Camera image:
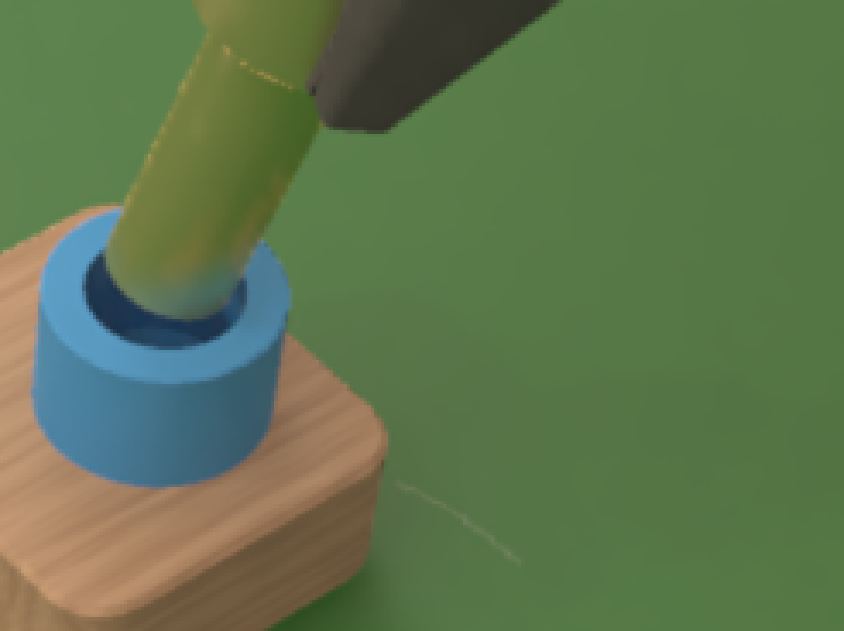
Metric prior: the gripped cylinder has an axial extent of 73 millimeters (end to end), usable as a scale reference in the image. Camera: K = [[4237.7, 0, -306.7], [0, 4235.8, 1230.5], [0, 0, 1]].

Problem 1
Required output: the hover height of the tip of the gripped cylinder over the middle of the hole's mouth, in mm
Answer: 2.1
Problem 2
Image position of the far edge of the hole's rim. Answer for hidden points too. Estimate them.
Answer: (172, 231)
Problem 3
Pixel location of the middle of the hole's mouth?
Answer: (165, 289)
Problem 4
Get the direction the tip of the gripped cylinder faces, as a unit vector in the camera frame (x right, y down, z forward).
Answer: [-0.25, 0.48, 0.84]
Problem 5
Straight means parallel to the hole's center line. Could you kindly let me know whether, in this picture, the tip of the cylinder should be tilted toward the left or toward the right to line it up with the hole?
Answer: The tip should be tilted toward the right.
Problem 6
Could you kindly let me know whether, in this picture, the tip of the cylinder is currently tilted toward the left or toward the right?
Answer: The tip is tilted toward the left.
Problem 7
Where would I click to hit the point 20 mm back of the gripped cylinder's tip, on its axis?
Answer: (224, 159)
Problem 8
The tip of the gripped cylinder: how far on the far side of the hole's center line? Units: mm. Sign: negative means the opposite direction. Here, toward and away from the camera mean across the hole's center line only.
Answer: 1.0
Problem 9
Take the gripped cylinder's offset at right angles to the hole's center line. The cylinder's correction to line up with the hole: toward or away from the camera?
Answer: Toward
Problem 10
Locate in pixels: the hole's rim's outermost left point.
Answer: (83, 281)
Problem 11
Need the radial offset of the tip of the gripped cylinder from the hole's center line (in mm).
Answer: 1.0
